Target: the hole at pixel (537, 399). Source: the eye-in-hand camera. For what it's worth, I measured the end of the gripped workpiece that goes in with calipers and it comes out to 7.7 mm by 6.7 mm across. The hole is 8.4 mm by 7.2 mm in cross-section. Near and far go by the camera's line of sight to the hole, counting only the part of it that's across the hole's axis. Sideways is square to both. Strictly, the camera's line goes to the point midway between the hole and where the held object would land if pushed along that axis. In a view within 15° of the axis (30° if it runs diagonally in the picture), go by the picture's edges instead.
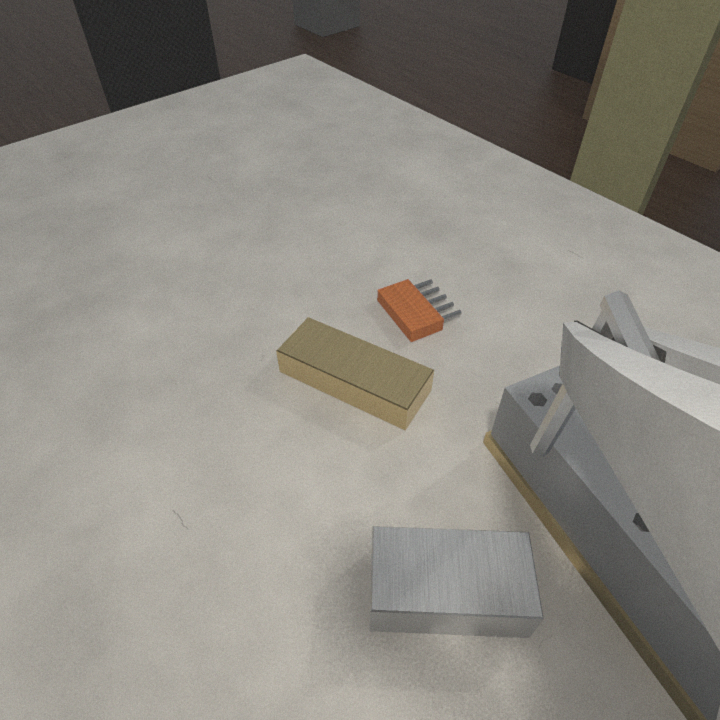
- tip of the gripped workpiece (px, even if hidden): (539, 449)
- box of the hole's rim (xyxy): [528, 392, 547, 406]
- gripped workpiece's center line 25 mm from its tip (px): (557, 416)
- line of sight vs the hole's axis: 41°
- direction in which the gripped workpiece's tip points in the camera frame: [-0.01, 0.59, 0.81]
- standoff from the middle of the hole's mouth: 1.6 mm
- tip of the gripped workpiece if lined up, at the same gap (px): (538, 397)
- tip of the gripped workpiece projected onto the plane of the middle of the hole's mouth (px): (538, 451)
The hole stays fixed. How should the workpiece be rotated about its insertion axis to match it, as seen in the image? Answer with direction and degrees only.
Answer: counterclockwise 21 degrees
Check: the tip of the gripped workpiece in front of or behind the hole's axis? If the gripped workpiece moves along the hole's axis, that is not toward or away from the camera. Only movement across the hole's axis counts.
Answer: in front
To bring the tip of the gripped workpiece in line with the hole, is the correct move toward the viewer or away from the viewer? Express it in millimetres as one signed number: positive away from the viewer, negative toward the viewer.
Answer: 25.7
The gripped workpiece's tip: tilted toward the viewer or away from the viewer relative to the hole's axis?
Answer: away
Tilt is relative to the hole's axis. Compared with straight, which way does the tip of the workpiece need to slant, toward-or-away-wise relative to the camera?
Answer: Toward the camera
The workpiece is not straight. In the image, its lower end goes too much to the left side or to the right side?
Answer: left
